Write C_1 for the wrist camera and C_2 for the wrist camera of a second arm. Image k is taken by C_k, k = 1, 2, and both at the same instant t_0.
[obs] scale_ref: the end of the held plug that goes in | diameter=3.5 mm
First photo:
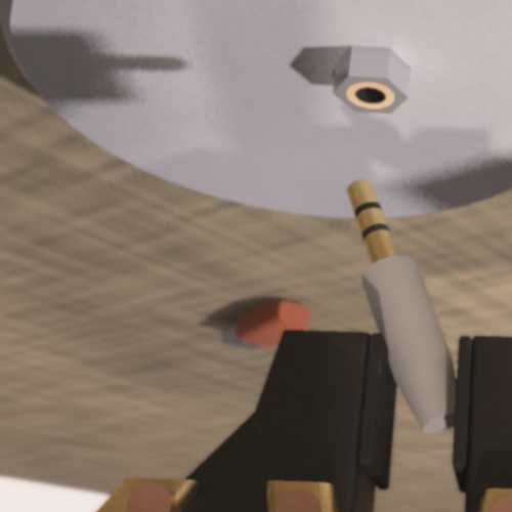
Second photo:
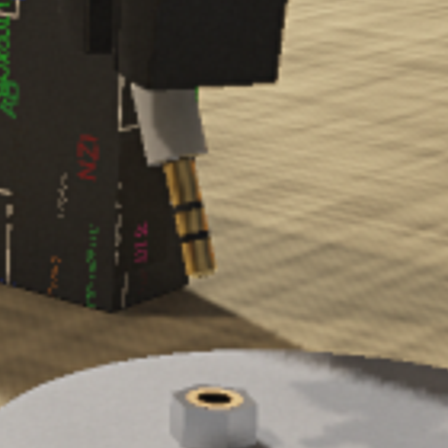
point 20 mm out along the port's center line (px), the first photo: x=357, y=227

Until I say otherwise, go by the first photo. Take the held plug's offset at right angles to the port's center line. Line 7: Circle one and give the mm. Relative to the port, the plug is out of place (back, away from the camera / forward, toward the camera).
Forward, toward the camera, 2.2 mm

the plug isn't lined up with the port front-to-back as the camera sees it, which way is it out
forward, toward the camera

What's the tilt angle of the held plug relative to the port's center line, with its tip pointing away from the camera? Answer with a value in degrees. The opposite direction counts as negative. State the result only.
12

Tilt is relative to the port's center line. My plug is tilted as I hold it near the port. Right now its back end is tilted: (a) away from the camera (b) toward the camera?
b
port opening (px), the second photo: x=214, y=398
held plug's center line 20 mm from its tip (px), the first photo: x=403, y=313
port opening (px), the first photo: x=370, y=95
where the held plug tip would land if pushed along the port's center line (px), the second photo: x=196, y=399
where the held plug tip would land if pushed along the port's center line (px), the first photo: x=368, y=86
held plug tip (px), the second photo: x=203, y=276
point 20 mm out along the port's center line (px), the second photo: x=223, y=234
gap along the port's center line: 15.0 mm
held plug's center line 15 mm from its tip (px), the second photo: x=176, y=150
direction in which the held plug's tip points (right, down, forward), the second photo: [0.20, 0.97, -0.10]

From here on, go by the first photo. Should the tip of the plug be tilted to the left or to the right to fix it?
The tip should be tilted to the right.

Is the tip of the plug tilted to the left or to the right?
The tip is tilted to the left.
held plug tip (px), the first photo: x=358, y=185

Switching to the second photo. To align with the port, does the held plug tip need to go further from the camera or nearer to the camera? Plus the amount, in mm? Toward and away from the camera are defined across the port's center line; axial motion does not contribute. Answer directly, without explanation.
0.8 mm further

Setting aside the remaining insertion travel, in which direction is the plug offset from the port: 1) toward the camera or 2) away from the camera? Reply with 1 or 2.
1
